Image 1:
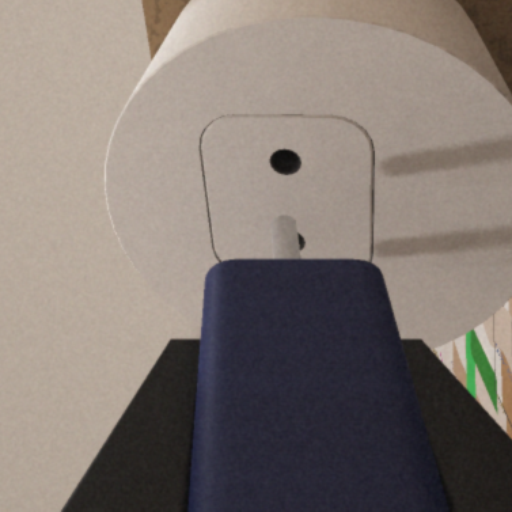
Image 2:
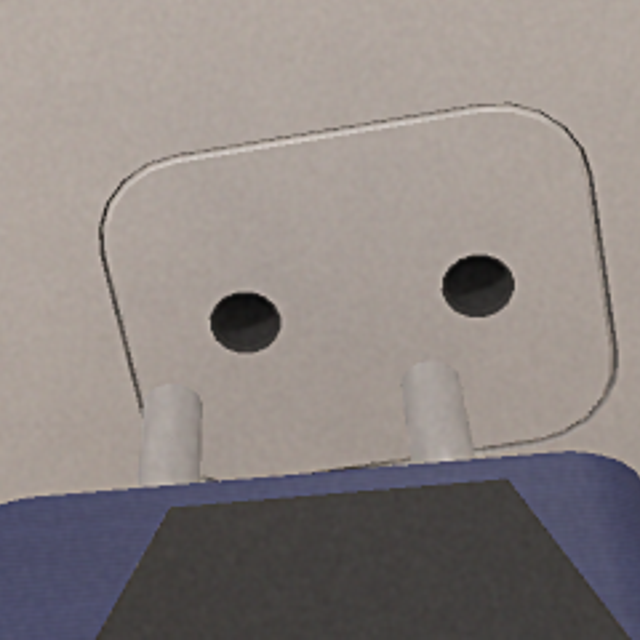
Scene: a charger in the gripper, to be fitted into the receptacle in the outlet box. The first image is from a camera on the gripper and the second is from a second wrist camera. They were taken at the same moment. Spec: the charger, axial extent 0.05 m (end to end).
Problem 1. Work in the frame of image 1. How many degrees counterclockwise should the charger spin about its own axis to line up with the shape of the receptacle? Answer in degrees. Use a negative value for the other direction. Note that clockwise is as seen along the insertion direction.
5
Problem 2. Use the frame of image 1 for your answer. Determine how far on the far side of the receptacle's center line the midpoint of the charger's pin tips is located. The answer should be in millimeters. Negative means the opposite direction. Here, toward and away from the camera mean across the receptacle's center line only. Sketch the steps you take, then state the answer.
Image 1: tip at (282, 264), receptacle at (288, 203)
Image 2: tip at (300, 389), receptacle at (361, 304)
Let g be the gap along the axis, d the offset away from image 1's camera, and s the offset to the right in image 1
s ≈ 0.0 mm
In image 1 it looks 10.4 mm out along the axis: 0.66 g + 0.75 d = 10.4
In image 2 it looks -5.0 mm across the axis (right is positive): -1.0 d - 0.04 s = -5.0
Solving: g = 10.1 mm, d = 5.0 mm
Answer: 5.0
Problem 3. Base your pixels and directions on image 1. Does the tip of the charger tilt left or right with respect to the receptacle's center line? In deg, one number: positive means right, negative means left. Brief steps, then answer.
Tip at (282, 264)
30 mm back along its center line: (296, 447)
If it were straight, that would be at (264, 446)
The difference has a component of 32.9 px right
At about 7.84 px/mm, that's 32.9 / 7.84 = 4.2 mm
Its rear end leans asin(4.2 / 30) = 8° that way, so its tip points left
Answer: -8
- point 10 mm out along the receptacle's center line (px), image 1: (284, 243)
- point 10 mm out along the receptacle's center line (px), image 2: (369, 385)
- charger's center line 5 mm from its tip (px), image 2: (303, 444)
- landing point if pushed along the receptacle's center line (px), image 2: (298, 307)
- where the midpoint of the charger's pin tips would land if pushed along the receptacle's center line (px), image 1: (286, 223)
